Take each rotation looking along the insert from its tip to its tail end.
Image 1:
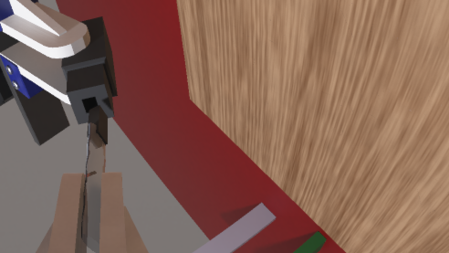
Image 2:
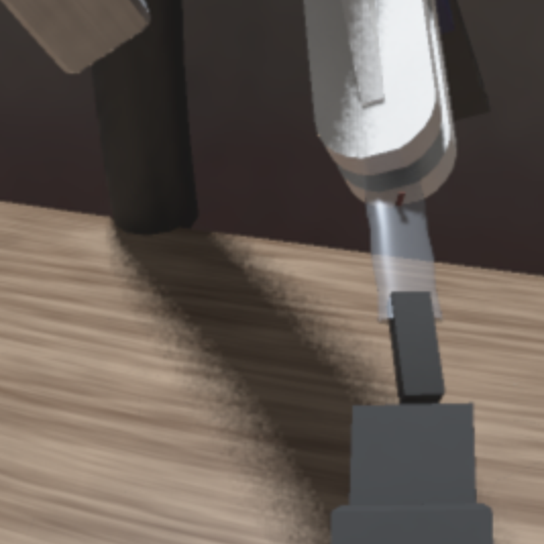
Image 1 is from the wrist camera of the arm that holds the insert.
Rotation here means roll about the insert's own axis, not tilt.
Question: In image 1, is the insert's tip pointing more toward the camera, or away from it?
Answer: away

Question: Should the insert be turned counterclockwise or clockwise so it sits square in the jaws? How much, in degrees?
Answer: counterclockwise, 27 degrees
